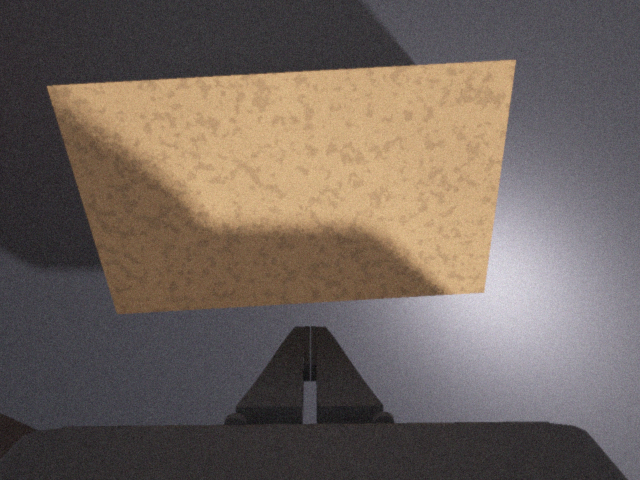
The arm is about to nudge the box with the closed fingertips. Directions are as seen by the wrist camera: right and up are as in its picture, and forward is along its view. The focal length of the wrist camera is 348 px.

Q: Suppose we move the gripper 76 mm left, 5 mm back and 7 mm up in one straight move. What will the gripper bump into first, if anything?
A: Nothing

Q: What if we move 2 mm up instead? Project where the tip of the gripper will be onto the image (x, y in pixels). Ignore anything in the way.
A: (310, 328)

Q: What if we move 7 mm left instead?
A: (291, 333)
